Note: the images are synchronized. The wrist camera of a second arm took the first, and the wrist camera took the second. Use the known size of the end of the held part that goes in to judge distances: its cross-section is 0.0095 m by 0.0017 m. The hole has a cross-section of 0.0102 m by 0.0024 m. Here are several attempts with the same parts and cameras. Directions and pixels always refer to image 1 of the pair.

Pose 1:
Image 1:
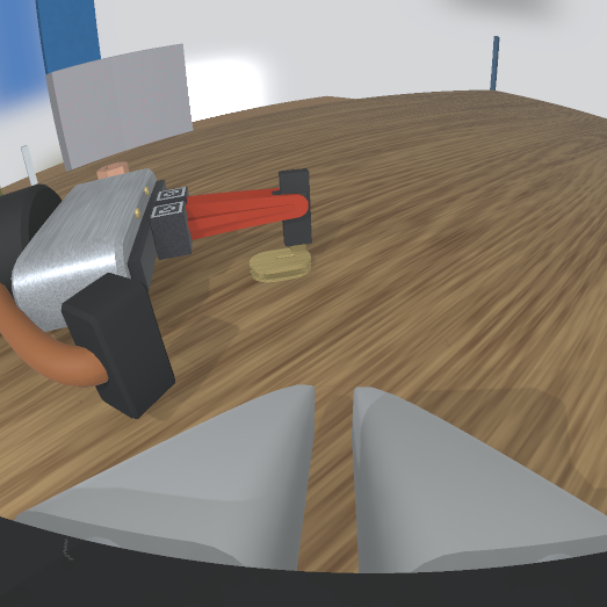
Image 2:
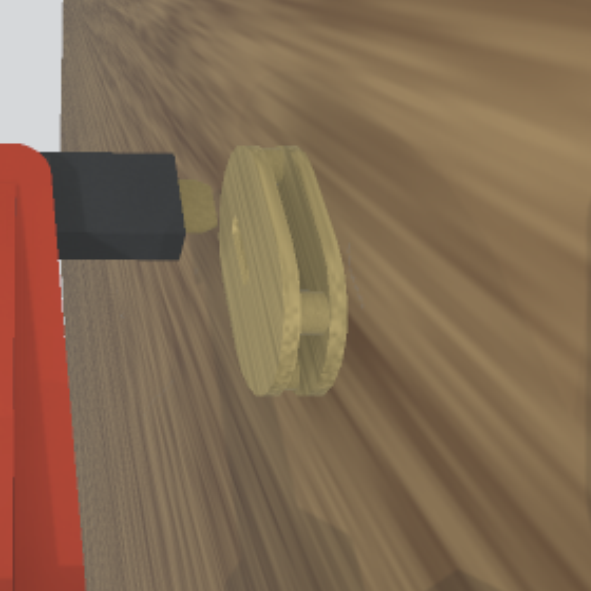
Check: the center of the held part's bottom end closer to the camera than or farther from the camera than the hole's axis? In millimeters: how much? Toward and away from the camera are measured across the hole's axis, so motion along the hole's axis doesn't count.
farther, 0.8 mm
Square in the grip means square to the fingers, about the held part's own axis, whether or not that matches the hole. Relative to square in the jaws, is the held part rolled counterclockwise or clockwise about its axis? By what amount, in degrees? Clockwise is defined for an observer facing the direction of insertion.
0.0 deg
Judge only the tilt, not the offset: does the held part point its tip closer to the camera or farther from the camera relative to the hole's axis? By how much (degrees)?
0.0 deg
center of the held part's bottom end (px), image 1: (298, 250)
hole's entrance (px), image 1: (285, 256)
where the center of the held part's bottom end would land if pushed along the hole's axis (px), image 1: (298, 255)

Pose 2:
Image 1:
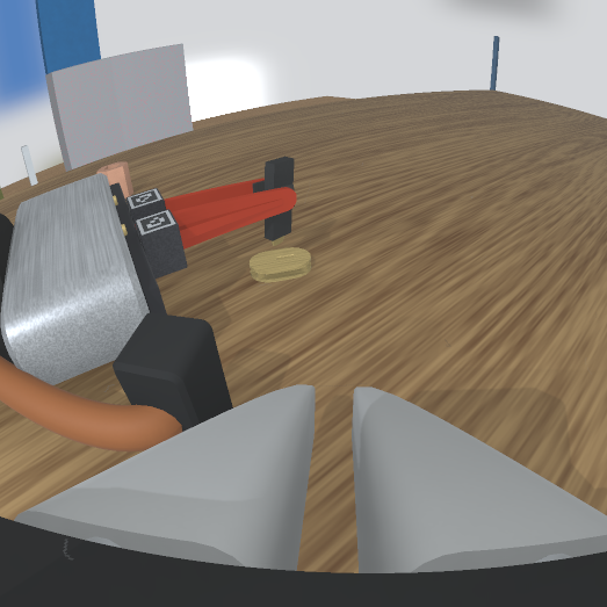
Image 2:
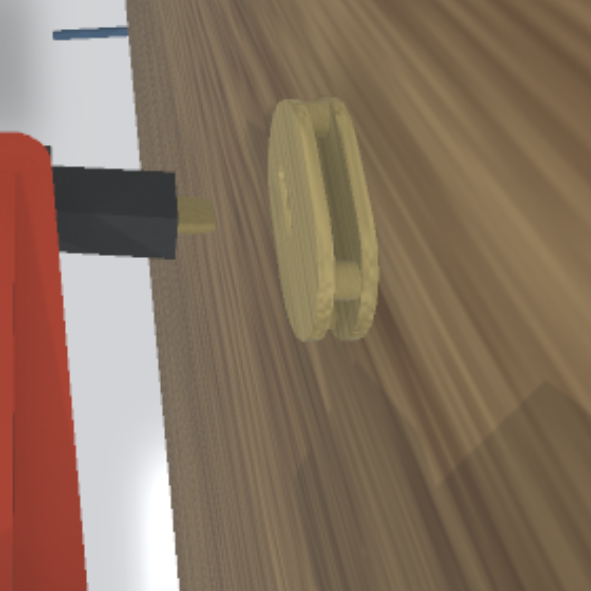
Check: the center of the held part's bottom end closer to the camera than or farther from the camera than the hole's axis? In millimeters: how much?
closer, 5.2 mm
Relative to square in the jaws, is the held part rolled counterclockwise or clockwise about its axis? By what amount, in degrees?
counterclockwise, 23.5 deg
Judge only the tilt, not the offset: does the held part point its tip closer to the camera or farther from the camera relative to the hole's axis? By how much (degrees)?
farther, 1.0 deg
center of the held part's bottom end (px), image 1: (277, 243)
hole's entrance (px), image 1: (285, 256)
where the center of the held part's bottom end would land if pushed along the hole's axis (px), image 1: (279, 261)

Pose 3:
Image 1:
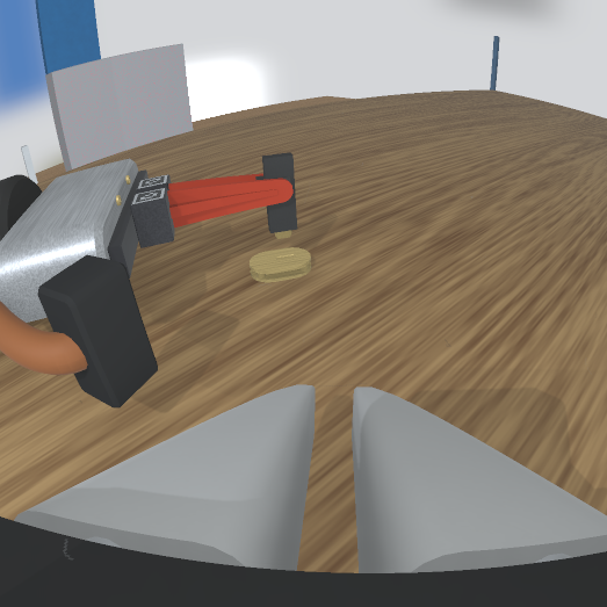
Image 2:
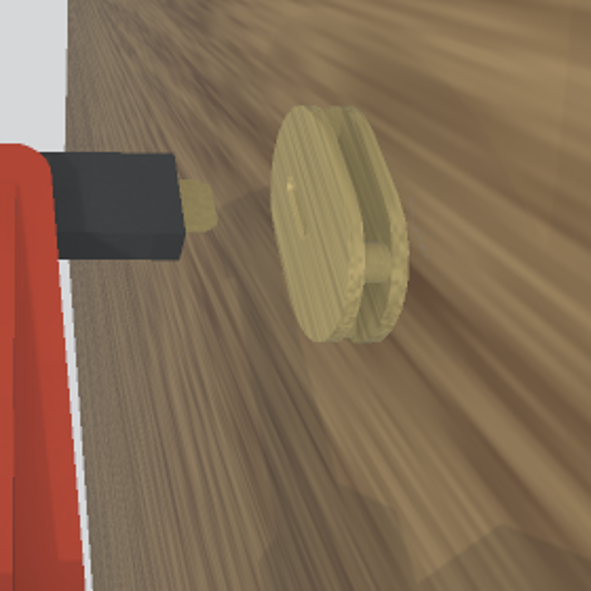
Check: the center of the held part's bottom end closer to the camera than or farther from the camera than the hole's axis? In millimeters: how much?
0.0 mm
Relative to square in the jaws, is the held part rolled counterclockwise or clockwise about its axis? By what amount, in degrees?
0.0 deg
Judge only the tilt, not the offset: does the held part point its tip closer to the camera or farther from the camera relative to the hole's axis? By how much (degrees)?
0.0 deg
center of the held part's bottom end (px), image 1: (283, 237)
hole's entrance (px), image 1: (285, 256)
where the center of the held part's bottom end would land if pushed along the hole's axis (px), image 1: (285, 256)

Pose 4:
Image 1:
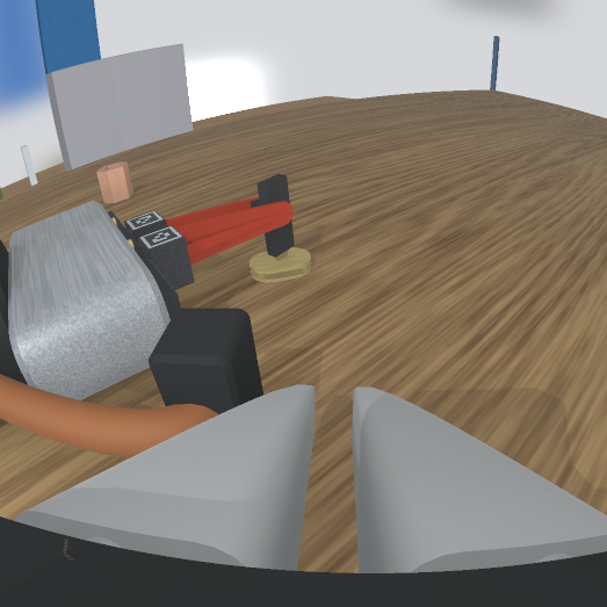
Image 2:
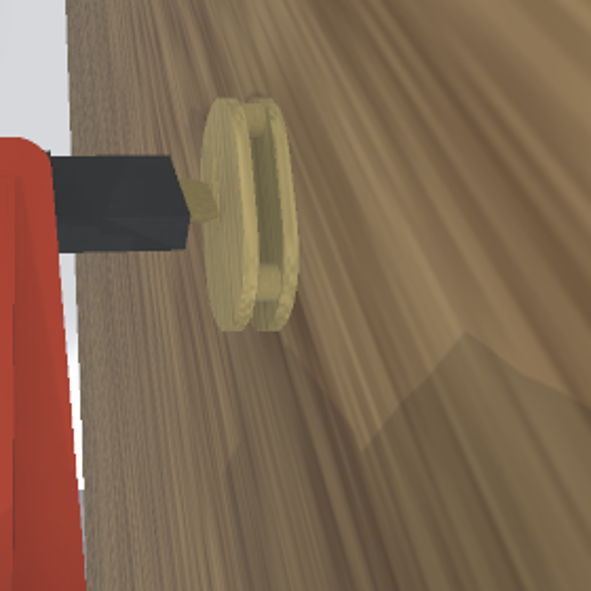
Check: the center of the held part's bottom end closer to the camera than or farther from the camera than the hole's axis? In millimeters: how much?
closer, 4.0 mm
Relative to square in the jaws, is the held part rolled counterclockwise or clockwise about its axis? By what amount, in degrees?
counterclockwise, 12.6 deg
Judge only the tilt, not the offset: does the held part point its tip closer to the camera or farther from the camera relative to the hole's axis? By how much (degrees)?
farther, 3.2 deg
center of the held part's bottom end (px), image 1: (282, 258)
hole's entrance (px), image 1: (285, 256)
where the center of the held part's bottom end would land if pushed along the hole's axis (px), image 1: (282, 260)

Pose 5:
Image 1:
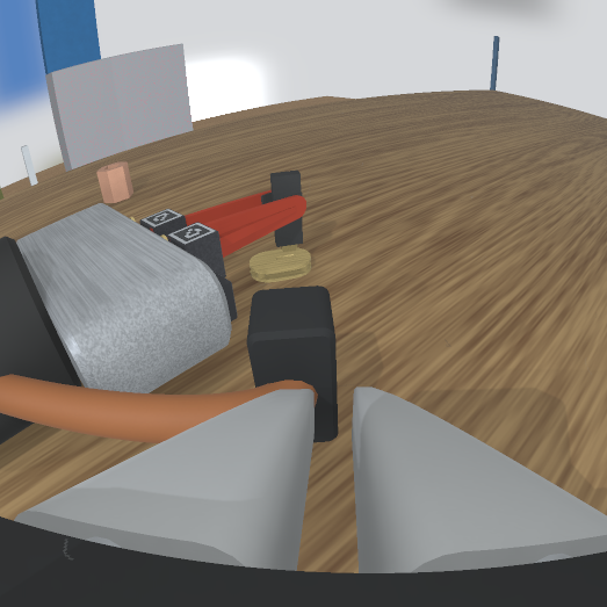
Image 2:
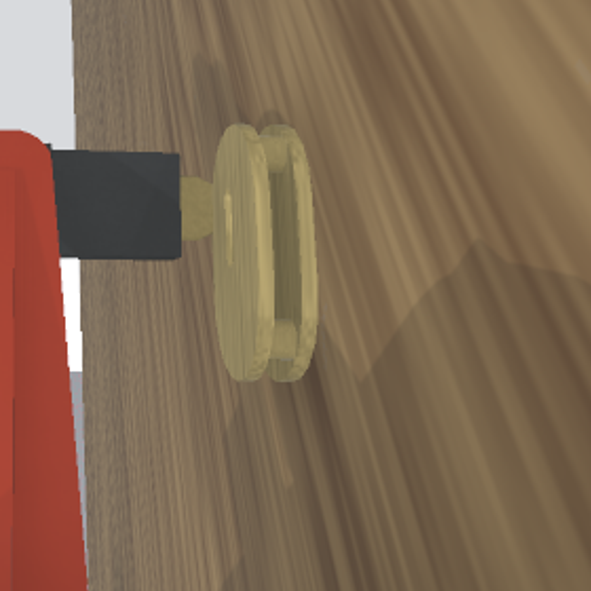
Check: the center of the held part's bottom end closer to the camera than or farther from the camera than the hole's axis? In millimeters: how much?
farther, 3.9 mm
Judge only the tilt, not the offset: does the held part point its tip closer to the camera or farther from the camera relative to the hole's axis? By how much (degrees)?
farther, 3.1 deg
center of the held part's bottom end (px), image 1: (289, 250)
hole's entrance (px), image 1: (285, 256)
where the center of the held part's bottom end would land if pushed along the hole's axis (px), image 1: (289, 253)

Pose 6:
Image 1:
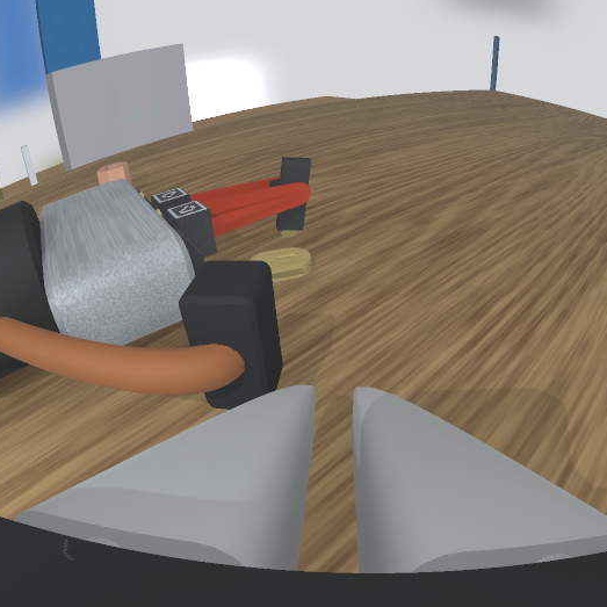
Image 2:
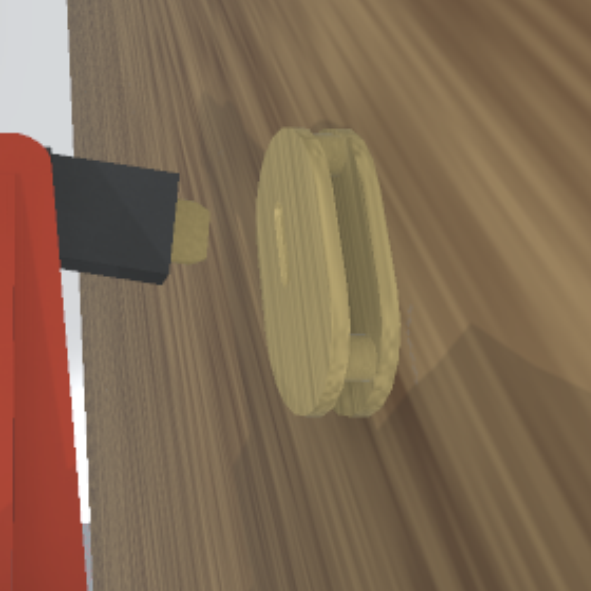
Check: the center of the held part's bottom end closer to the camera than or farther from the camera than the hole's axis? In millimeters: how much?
farther, 12.4 mm
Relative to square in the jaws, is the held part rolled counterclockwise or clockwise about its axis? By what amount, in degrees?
clockwise, 19.5 deg
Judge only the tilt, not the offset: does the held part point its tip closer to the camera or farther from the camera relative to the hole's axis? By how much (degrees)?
closer, 0.5 deg
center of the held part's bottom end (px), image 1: (288, 236)
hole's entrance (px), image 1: (285, 256)
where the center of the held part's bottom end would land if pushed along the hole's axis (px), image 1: (289, 246)
